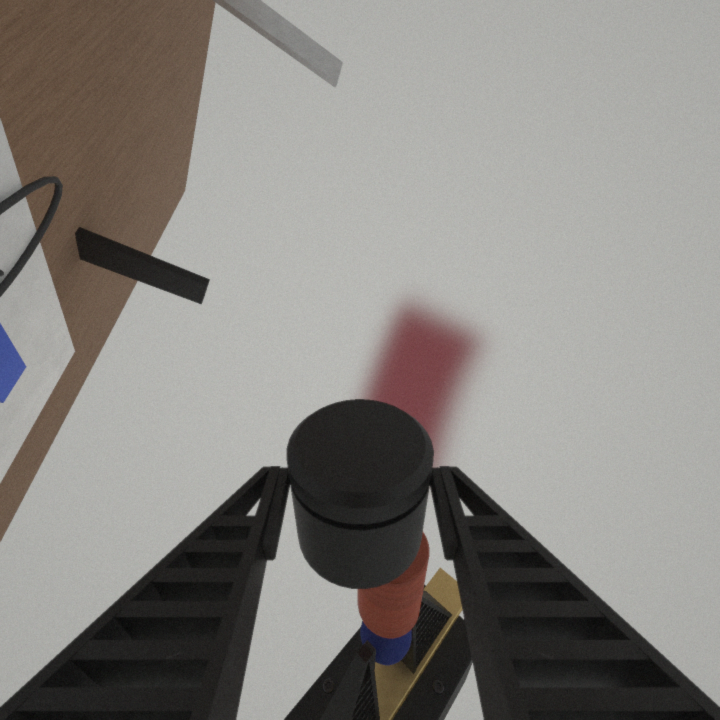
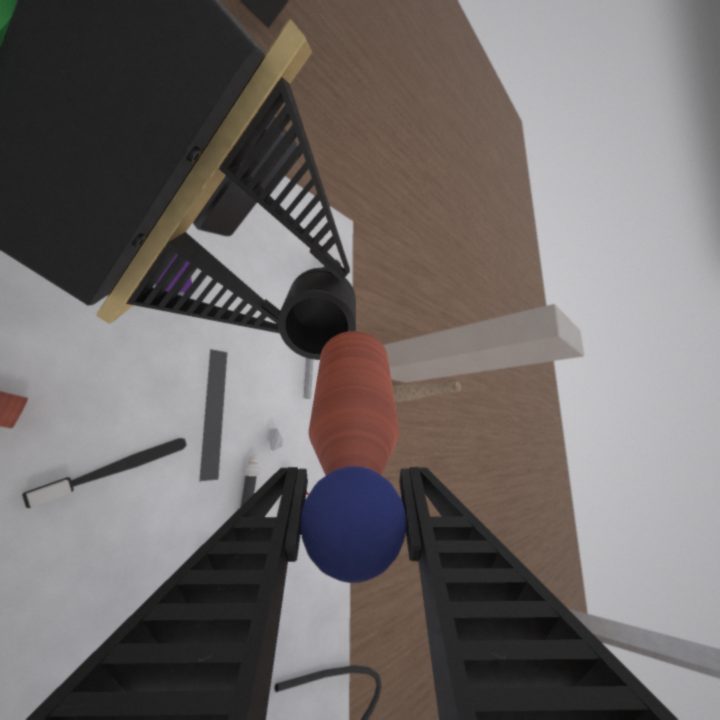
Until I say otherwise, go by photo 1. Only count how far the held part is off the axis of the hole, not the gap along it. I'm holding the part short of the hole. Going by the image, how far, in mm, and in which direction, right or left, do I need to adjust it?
9 mm, left
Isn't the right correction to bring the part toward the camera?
Yes
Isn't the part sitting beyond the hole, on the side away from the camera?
Yes
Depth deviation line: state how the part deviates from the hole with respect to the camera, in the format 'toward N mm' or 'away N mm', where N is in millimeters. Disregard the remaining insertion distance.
away 11 mm
